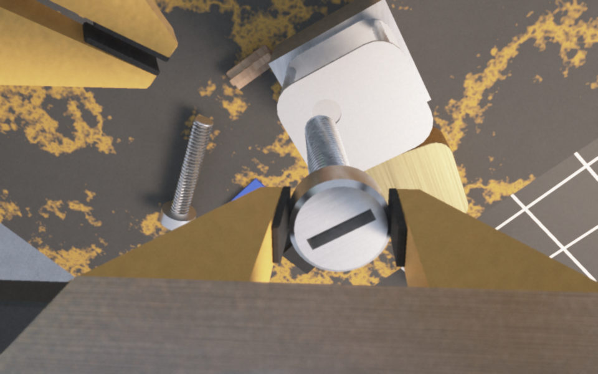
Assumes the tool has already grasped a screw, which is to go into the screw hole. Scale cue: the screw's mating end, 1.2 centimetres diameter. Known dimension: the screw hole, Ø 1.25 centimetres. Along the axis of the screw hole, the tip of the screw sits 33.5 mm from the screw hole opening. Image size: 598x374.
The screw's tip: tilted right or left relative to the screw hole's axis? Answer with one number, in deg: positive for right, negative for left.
-4
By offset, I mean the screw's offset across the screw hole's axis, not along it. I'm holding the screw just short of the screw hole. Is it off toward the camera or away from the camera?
It's off toward the camera.
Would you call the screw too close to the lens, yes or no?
Yes
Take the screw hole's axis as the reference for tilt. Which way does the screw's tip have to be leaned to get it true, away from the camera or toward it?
Toward
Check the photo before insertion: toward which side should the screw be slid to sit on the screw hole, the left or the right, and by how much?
The right, 2.1 mm
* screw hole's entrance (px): (326, 113)
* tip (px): (320, 130)
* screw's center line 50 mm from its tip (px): (331, 182)
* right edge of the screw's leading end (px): (336, 130)
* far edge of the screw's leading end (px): (320, 145)
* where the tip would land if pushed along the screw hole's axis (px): (321, 99)
